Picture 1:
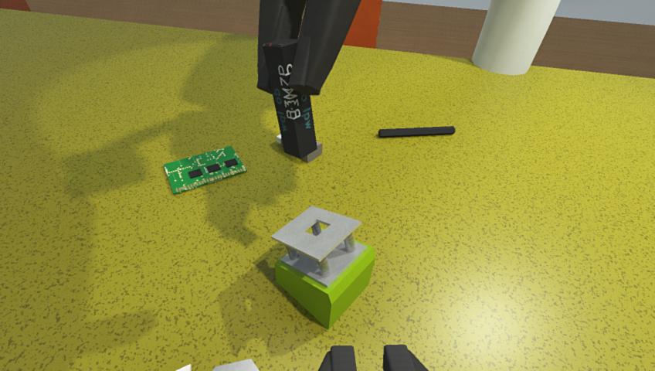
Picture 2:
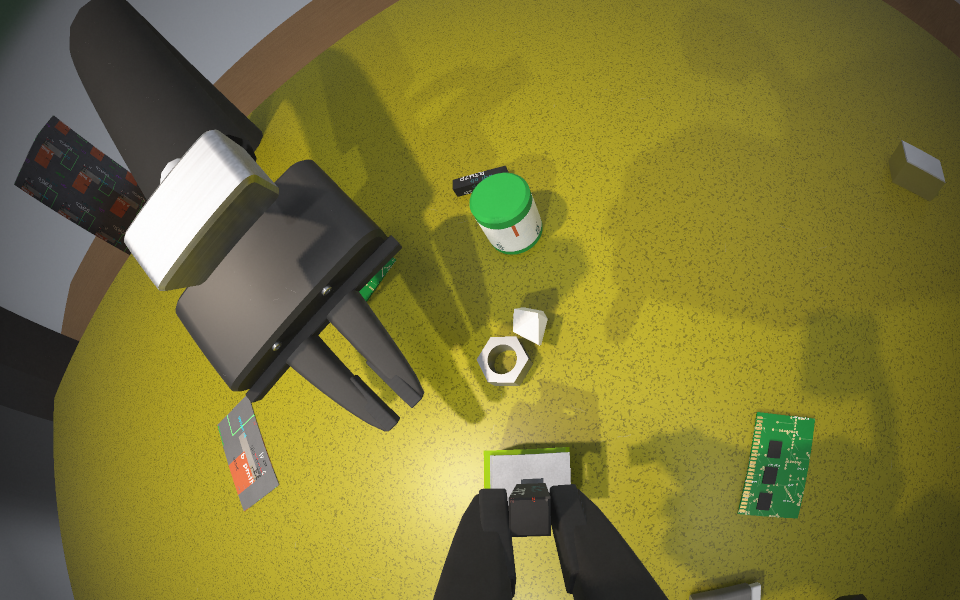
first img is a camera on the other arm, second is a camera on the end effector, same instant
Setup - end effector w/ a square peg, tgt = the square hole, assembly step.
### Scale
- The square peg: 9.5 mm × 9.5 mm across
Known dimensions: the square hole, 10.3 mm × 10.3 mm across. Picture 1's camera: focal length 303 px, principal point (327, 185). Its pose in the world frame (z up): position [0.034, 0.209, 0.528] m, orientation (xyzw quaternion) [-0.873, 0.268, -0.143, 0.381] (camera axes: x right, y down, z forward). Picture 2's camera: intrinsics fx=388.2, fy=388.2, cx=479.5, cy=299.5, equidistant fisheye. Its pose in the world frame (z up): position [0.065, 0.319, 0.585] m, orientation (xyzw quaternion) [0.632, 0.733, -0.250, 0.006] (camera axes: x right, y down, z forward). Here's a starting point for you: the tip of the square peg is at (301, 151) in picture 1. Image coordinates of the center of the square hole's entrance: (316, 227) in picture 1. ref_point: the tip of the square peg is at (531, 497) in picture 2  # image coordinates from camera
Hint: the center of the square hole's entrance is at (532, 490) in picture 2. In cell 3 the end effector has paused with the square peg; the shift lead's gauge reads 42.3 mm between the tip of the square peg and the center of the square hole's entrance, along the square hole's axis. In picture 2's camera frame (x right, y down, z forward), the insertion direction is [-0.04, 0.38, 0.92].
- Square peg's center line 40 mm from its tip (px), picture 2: (529, 516)
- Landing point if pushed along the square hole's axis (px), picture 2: (514, 486)
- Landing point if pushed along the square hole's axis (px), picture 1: (325, 233)
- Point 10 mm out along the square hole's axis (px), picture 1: (311, 210)
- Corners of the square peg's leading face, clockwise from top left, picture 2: (518, 485), (543, 484), (544, 508), (518, 509)
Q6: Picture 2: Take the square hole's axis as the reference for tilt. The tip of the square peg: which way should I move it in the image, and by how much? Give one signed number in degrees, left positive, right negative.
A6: 10°
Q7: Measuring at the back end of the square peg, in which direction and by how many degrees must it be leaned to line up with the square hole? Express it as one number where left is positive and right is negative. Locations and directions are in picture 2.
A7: -10°
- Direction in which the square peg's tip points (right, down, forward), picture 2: [0.14, 0.38, 0.91]
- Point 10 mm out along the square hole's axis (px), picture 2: (536, 492)
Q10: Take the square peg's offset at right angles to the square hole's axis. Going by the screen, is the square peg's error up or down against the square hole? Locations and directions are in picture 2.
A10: The error is up on the screen.
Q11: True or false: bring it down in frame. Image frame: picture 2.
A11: True
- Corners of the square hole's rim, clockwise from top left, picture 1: (302, 230), (316, 219), (330, 224), (316, 236)
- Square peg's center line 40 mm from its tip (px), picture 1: (283, 46)
